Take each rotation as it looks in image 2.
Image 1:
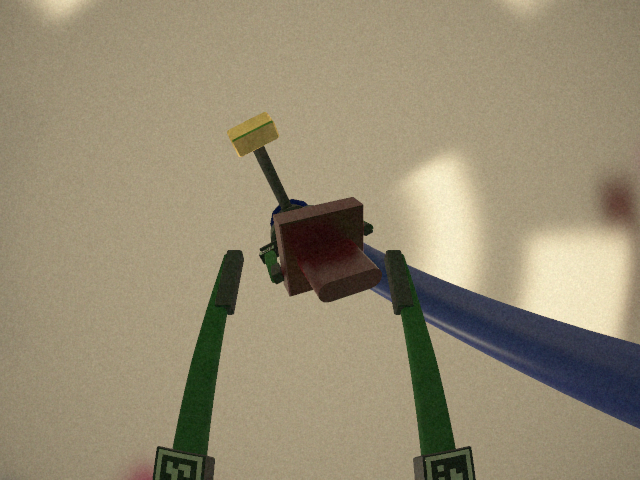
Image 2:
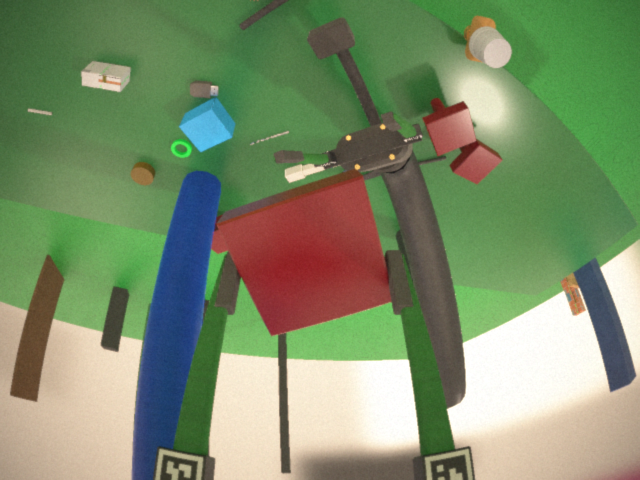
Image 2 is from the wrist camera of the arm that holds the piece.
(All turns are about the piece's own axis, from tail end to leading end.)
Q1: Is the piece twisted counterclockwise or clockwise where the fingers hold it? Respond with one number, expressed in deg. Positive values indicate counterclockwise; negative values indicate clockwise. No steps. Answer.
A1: 18
